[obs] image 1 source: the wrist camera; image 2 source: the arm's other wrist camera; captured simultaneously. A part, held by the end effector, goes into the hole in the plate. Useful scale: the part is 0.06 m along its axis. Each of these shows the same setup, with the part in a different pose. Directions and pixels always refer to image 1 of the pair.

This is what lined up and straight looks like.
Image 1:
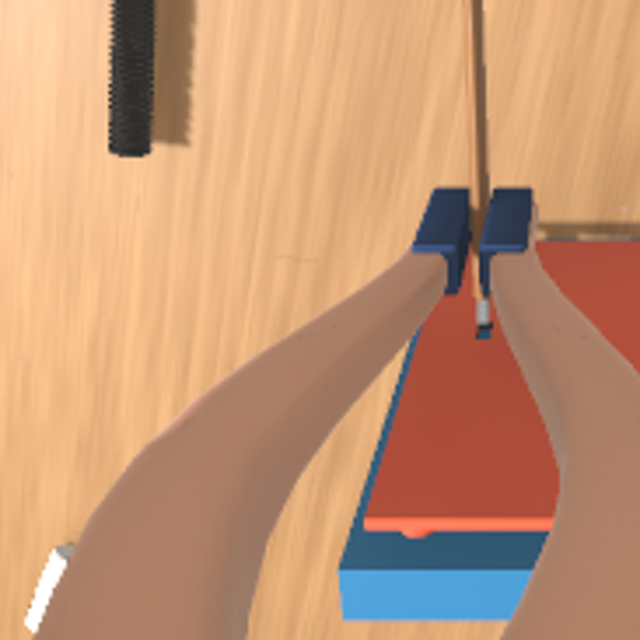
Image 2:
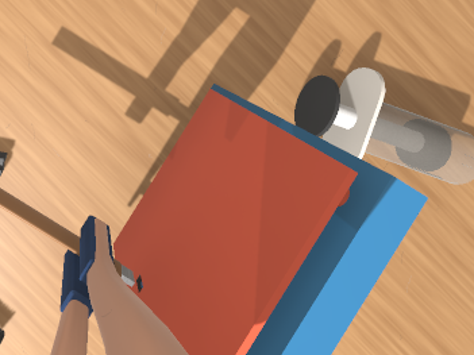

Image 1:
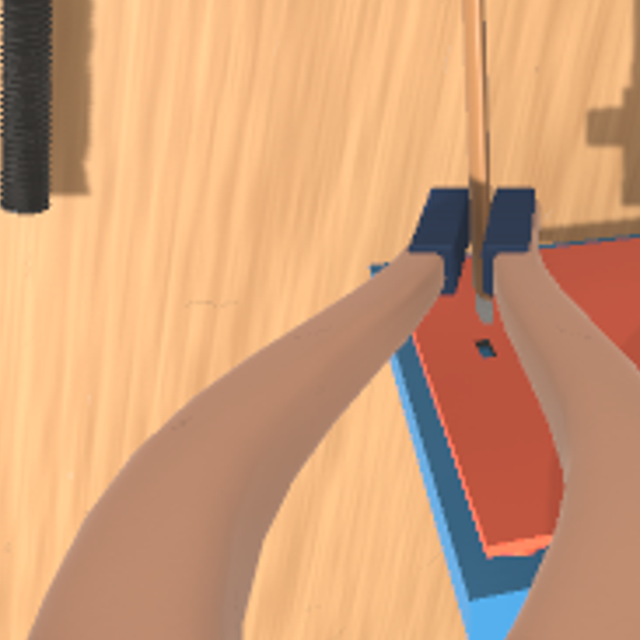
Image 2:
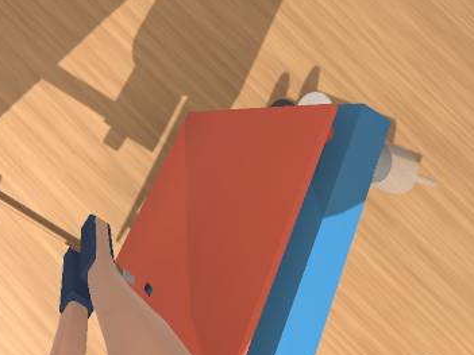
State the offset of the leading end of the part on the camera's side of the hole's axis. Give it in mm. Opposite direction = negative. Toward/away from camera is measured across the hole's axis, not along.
-0.2
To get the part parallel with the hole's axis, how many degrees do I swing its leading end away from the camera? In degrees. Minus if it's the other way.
0
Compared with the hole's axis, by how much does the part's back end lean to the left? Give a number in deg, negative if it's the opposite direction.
0
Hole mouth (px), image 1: (485,348)
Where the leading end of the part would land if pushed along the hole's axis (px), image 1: (485,348)
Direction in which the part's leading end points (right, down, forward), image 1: [0.00, 0.93, 0.36]

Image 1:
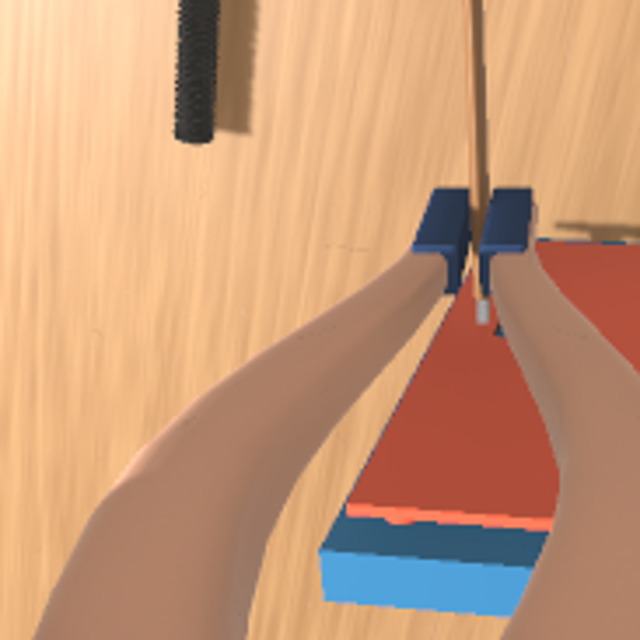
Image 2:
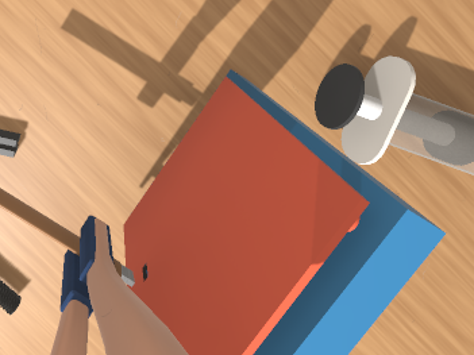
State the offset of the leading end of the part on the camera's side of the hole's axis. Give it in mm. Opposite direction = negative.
1.9
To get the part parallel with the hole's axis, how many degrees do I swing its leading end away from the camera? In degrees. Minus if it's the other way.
0
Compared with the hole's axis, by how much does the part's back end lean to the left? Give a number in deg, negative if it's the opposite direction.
0
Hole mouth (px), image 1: (503,328)
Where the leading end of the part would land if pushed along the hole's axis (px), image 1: (484,334)
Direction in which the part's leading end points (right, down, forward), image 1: [0.00, 0.93, 0.36]

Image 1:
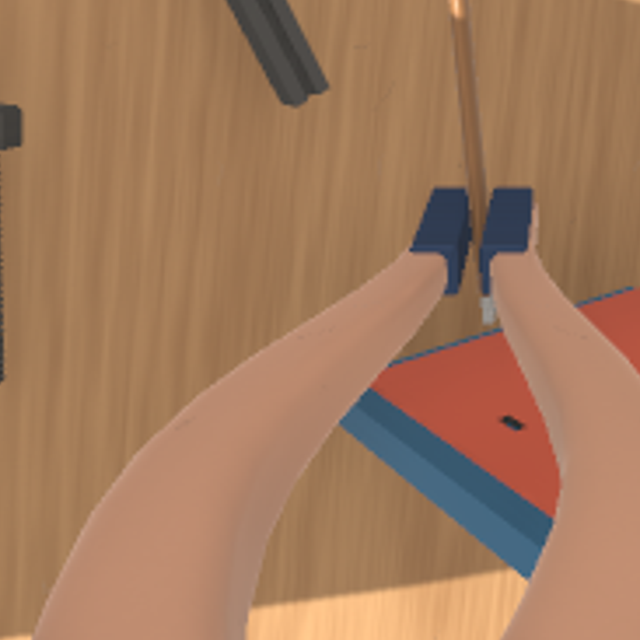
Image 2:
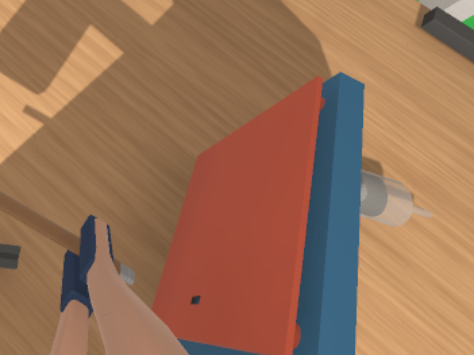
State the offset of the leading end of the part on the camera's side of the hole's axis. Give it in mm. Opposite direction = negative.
5.2
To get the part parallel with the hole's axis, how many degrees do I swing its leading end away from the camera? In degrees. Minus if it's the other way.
0
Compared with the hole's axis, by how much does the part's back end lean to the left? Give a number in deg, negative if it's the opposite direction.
0
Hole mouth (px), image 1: (512,423)
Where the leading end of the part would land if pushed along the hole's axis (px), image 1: (502,438)
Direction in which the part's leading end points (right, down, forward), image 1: [0.07, 0.96, 0.27]

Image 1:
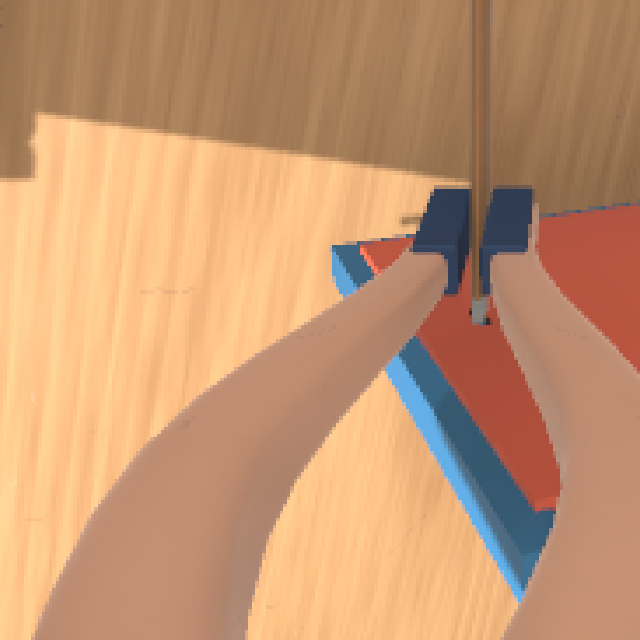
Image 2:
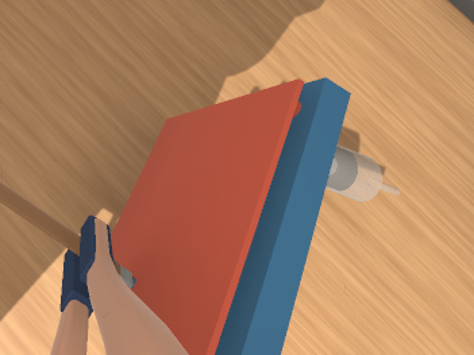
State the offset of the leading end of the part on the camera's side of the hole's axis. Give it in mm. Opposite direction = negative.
0.3
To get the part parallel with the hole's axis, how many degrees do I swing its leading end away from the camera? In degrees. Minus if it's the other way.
0
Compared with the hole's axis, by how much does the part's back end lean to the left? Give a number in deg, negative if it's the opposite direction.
-1
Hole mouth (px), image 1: (479,317)
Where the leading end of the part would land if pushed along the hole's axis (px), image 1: (480,317)
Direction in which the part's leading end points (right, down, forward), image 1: [-0.04, 0.94, 0.35]
